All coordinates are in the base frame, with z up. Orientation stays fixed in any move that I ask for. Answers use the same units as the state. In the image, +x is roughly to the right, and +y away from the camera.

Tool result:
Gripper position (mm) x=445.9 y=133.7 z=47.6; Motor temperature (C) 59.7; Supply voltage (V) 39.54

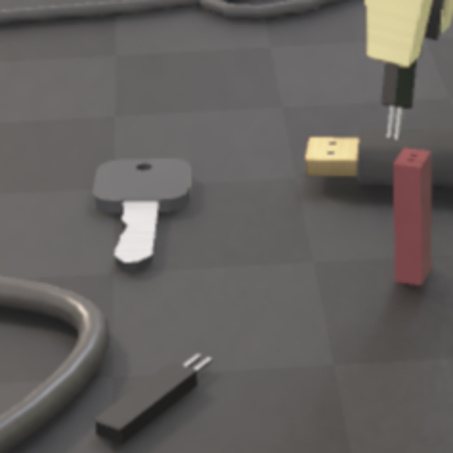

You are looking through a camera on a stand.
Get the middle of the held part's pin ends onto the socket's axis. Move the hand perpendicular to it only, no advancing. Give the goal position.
x=449.4 y=131.8 z=47.6

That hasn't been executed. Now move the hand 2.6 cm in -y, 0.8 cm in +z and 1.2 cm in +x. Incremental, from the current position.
x=12.0 y=-26.0 z=8.0
